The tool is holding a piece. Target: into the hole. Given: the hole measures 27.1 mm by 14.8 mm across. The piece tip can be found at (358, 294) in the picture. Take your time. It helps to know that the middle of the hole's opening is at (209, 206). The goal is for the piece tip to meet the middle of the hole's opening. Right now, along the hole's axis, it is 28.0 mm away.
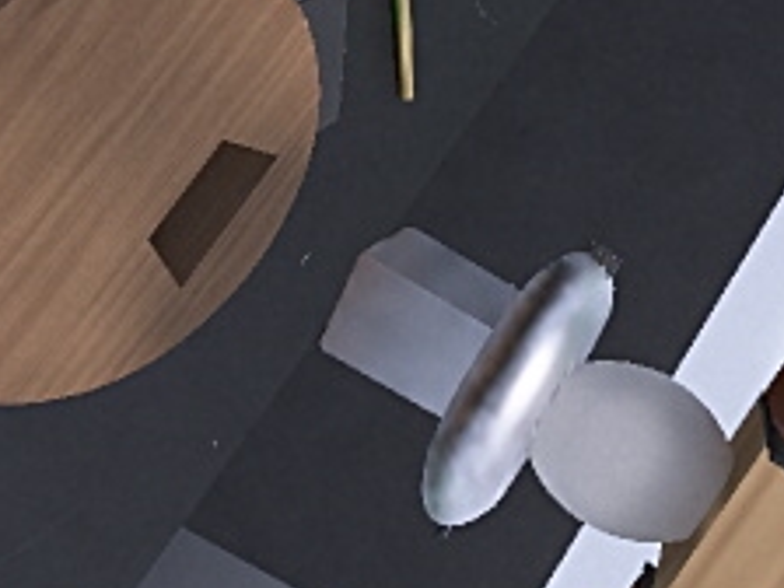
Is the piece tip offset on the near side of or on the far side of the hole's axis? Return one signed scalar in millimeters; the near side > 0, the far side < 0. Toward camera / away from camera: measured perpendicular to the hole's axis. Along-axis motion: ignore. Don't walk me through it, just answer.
7
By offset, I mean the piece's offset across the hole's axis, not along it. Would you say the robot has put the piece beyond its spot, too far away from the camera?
No
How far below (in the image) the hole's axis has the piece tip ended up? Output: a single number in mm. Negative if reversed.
0
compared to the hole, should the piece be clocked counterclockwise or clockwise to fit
clockwise
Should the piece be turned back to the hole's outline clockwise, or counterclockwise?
clockwise
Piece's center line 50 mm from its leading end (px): (645, 460)
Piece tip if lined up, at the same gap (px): (370, 303)
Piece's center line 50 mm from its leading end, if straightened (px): (642, 465)
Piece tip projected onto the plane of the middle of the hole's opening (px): (188, 190)
